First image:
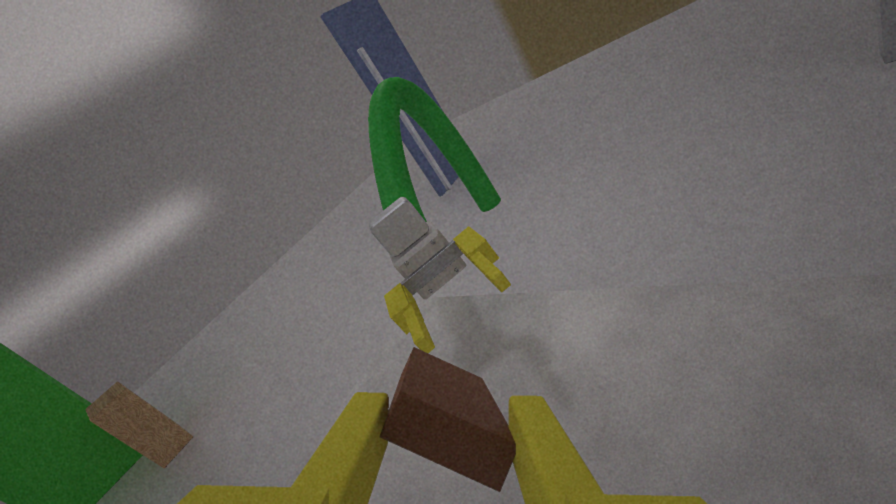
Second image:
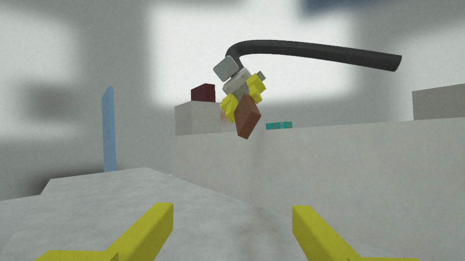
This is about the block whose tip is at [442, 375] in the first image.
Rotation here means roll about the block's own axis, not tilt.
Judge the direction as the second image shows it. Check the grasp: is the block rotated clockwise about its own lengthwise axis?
No

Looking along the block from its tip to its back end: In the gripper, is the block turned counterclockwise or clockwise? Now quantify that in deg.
23° counterclockwise

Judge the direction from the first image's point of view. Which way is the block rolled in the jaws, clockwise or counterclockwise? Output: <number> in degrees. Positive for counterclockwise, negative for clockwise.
-23

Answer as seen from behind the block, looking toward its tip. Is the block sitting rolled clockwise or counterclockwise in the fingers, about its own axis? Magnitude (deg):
23° clockwise
